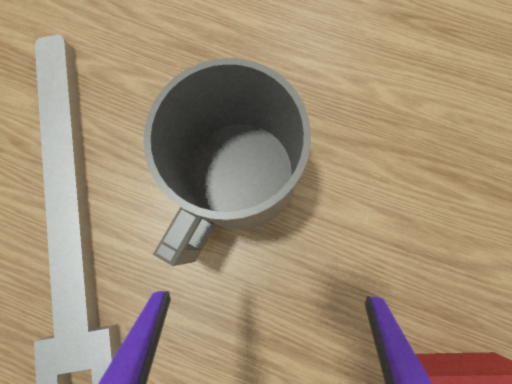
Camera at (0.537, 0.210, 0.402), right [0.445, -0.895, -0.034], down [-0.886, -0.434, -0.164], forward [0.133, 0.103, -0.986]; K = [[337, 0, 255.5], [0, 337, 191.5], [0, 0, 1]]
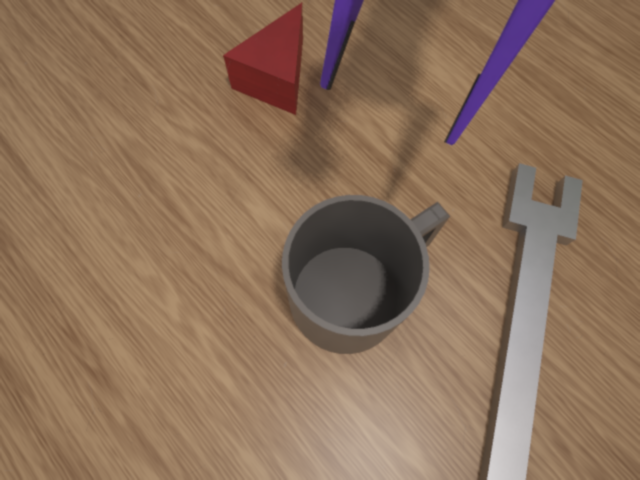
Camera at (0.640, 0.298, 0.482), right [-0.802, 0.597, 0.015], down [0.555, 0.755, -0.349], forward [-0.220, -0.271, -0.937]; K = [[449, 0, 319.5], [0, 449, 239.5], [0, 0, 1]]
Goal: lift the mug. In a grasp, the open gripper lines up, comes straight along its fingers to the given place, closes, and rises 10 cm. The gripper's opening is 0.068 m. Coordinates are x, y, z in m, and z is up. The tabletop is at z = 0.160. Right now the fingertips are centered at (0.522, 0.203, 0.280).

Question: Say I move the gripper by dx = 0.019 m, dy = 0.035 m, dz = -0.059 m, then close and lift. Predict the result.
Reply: It's held firmly, and lifts cleanly.

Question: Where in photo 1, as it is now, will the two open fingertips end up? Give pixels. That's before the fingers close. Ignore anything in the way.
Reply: (161, 217) and (287, 219)

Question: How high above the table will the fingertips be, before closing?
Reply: 0.061 m

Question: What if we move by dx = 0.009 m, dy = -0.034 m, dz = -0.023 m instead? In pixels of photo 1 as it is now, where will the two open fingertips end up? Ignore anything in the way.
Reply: (268, 304) and (436, 308)

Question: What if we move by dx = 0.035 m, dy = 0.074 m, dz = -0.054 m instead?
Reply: (110, 159) and (234, 160)

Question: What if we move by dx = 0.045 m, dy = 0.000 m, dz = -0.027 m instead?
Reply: (235, 193) and (389, 195)
